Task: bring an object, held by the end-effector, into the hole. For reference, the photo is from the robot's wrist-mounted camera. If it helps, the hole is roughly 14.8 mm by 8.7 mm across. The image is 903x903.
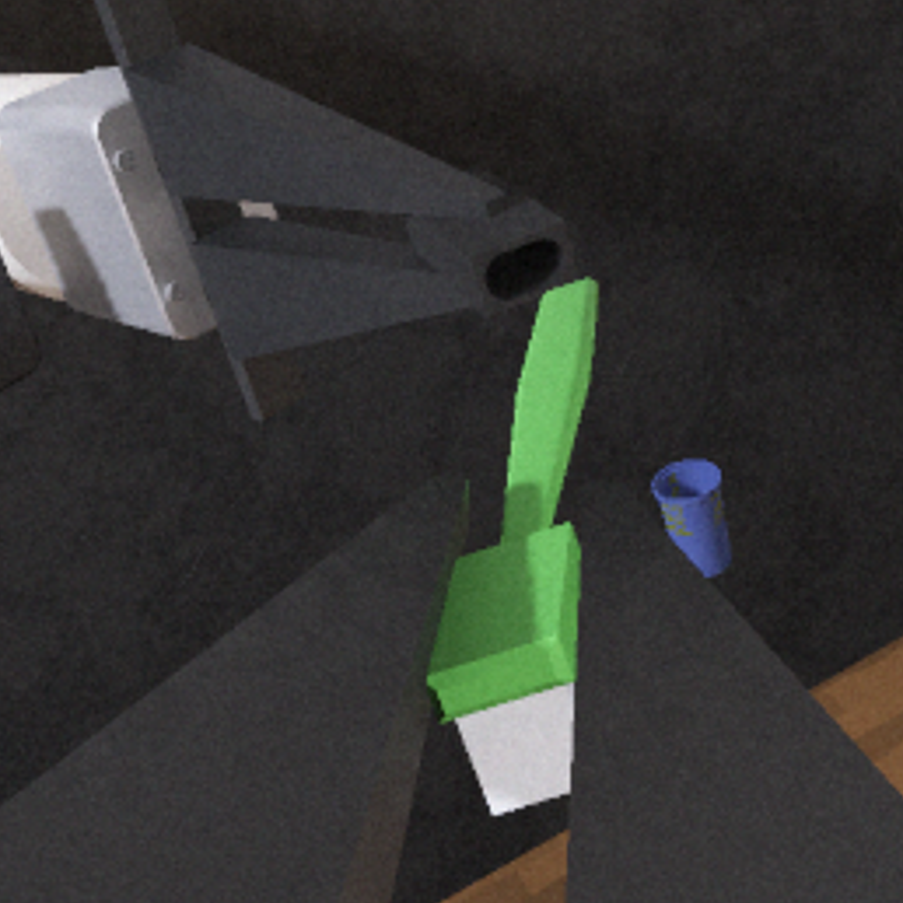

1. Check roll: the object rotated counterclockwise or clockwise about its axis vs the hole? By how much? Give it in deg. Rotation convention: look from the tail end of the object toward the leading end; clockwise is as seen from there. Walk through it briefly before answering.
Across its leading end, its midline runs from [554, 295] to [587, 284]
Matched to the hole, that would run from [554, 294] to [588, 285]
So it's rolled about 2° counterclockwise
Answer: Counterclockwise, 2°

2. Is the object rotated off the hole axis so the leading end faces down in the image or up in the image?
Down

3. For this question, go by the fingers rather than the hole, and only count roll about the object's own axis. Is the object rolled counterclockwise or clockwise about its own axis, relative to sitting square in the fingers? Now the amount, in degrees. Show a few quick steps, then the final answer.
Across its leading end, its midline runs from [554, 295] to [587, 284]
Square in the fingers, that would run from [553, 289] to [588, 290]
So it's rolled about 21° counterclockwise
Answer: Counterclockwise, 21°

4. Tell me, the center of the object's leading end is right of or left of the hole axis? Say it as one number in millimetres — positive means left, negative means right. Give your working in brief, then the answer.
Leading end at [571, 289], hole at [525, 269]
Gap along the axis ≈ 16.3 mm
Pushed straight in, it lands at [540, 266]
Its miss has a component of 15.1 px right
Scale that way ≈ 5.56 px/mm
Offset = 15.1 / 5.56 = 2.7 mm
Answer: -2.7

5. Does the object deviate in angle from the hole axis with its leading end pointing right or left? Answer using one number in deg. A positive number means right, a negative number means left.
21

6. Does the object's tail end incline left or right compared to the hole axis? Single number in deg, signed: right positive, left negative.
-21

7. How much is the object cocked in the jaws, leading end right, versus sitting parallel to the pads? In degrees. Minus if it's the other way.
1

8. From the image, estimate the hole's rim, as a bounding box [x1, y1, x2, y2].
[485, 239, 565, 300]

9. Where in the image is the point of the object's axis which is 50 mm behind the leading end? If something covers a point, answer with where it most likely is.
[556, 369]

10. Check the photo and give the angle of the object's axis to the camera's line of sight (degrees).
12°

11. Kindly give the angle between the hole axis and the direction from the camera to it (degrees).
22°

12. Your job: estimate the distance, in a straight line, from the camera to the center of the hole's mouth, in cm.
27.2 cm

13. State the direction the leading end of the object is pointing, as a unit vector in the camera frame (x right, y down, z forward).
[0.04, -0.19, 0.98]

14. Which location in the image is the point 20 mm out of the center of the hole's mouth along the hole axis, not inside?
[562, 299]

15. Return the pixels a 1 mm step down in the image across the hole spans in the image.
5.6

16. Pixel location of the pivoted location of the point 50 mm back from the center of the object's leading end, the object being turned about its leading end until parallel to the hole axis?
[692, 381]

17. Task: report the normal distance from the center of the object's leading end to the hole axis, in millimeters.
2.7 mm
